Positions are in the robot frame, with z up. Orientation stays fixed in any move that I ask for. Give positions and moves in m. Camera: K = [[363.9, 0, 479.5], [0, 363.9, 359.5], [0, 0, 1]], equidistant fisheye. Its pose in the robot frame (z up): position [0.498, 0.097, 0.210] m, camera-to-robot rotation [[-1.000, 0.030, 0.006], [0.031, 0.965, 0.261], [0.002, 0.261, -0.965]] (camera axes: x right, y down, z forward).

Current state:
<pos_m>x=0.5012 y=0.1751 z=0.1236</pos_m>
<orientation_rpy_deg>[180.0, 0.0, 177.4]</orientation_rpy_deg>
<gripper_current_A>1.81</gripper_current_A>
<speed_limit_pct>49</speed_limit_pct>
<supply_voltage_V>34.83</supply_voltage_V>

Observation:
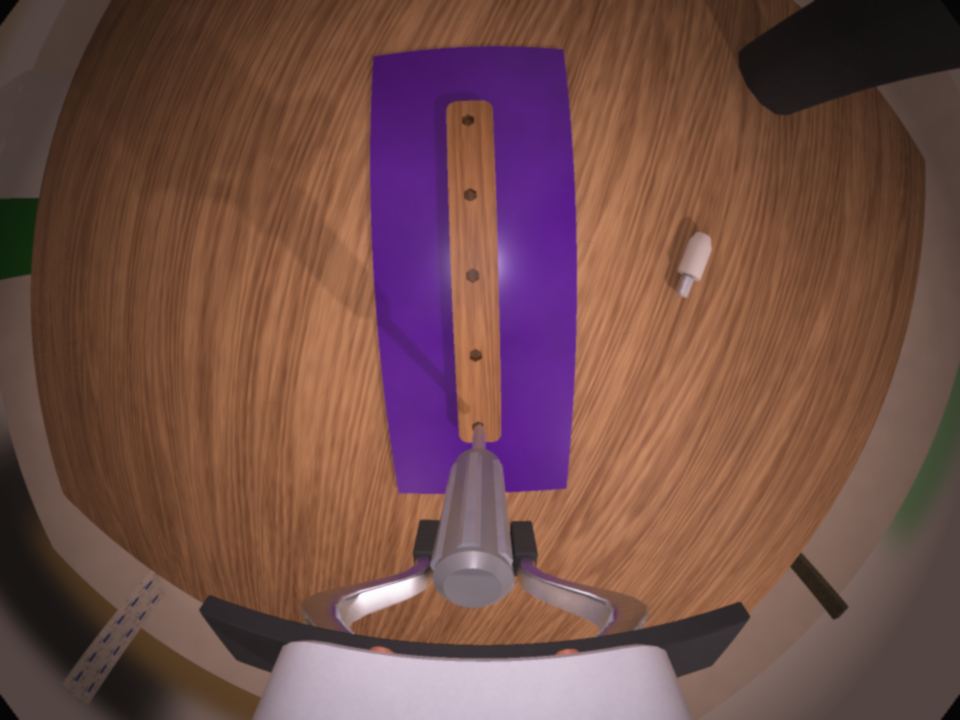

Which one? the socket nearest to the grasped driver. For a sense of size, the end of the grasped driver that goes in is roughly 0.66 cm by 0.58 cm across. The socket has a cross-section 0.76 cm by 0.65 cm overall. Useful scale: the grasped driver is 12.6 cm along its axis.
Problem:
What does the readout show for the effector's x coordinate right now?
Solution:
0.5012 m
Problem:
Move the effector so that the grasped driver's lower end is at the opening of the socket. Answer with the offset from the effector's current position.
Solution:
x=0.0009 y=0.0037 z=-0.0106
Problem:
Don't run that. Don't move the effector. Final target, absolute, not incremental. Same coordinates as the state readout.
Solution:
x=0.5012 y=0.1751 z=0.1236
